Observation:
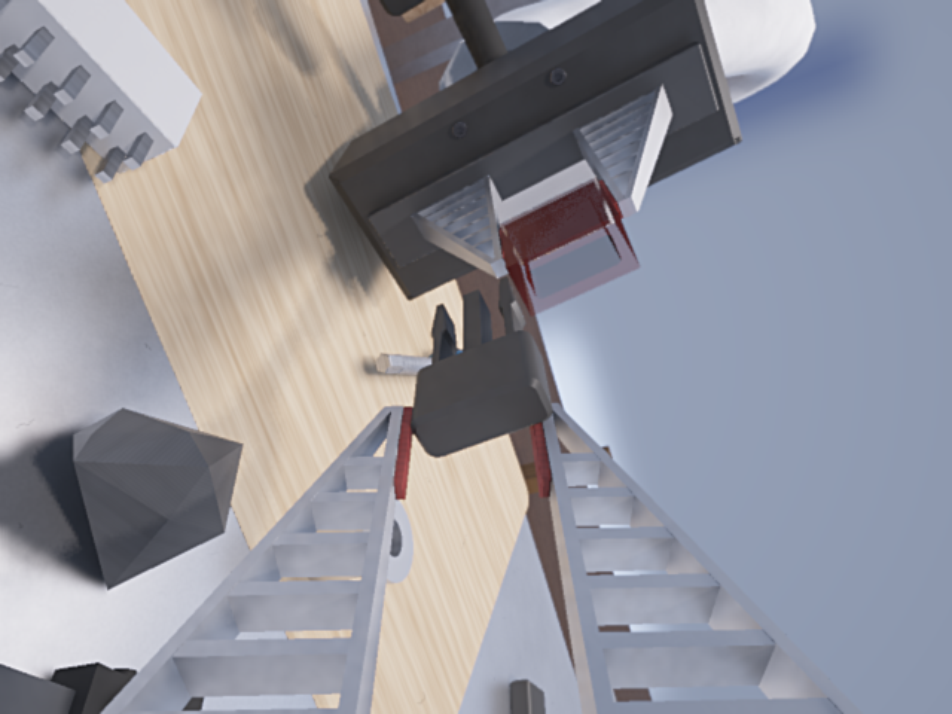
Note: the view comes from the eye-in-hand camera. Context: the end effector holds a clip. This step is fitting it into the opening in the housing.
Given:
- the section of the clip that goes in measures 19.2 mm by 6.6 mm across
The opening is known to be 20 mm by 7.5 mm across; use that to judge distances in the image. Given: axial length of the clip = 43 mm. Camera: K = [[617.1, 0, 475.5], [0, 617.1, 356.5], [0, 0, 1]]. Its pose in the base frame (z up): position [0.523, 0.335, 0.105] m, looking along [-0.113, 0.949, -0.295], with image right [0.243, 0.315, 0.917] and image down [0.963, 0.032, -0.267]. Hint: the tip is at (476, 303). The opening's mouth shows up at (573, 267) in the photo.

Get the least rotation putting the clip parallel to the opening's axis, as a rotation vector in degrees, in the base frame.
[0, 0, 0]

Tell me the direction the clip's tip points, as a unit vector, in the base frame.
[-0.61, 0.78, -0.12]

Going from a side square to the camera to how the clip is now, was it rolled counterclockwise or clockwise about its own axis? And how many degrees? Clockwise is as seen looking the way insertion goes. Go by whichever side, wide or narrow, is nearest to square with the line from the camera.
counterclockwise, 22 degrees

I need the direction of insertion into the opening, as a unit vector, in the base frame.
[-0.61, 0.78, -0.12]

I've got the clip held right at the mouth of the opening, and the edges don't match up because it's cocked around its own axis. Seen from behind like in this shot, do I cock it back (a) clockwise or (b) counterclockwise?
b

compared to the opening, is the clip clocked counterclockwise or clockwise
clockwise

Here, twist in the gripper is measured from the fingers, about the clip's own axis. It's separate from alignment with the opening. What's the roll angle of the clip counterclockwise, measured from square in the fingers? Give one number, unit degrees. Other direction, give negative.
24

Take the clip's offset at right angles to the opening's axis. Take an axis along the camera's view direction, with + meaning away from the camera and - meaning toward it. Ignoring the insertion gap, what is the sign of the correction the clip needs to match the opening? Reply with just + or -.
-

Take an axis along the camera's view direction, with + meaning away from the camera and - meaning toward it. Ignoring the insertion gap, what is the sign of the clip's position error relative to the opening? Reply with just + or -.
+

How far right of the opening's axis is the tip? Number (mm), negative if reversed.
-22.1

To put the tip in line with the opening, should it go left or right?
right
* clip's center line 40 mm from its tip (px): (480, 412)
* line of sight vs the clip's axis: 27 degrees
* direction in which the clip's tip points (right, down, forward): [-0.02, -0.53, 0.85]
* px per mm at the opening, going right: 4.7
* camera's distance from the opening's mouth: 13.6 cm

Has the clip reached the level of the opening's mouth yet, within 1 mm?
yes
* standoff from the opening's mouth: 0.2 mm
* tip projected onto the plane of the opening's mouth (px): (476, 303)
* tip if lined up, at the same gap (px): (573, 268)
